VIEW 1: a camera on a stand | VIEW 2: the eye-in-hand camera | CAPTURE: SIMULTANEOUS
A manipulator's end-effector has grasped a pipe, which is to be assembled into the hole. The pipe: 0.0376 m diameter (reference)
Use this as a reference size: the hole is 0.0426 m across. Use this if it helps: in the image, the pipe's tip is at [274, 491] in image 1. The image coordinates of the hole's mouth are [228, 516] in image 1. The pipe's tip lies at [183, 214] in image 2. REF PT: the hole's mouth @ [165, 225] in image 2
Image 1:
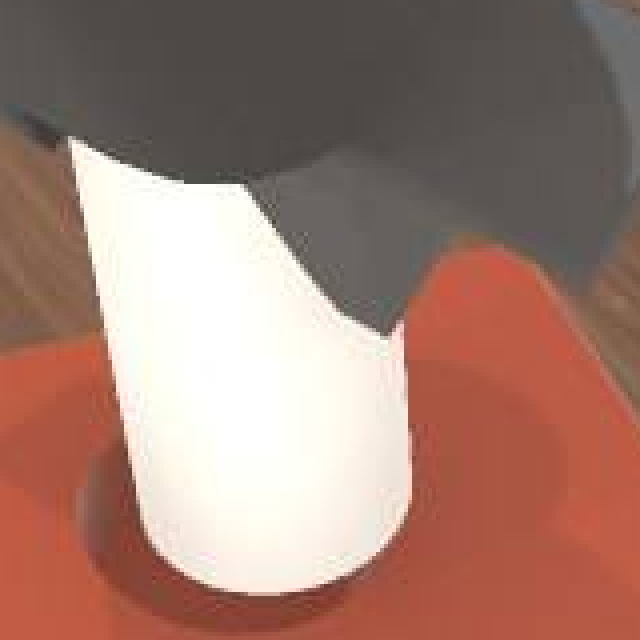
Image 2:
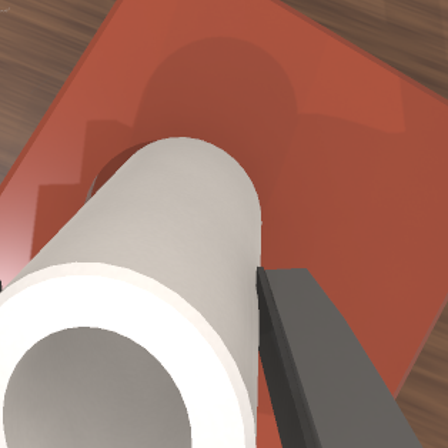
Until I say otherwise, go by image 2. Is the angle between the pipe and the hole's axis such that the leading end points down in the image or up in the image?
up
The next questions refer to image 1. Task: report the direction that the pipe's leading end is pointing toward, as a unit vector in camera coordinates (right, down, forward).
[0.18, 0.61, 0.77]
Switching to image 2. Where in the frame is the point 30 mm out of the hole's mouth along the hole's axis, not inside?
[168, 255]
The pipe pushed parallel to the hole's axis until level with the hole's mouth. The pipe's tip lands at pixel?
[182, 210]
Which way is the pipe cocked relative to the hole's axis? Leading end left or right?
right
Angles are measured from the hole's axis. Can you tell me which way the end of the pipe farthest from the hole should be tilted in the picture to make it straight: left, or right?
Right
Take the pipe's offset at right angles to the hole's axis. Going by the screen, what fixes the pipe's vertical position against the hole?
Bring it lower
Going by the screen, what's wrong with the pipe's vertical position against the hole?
It's high
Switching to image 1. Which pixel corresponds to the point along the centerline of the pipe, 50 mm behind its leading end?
[239, 212]
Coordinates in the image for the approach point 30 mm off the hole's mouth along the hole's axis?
[252, 362]
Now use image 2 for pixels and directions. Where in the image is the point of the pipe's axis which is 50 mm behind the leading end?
[147, 299]
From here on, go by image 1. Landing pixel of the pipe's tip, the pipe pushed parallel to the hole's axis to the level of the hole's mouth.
[270, 516]
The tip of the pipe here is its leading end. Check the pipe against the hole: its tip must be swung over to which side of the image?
Left
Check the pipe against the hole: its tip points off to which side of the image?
Right
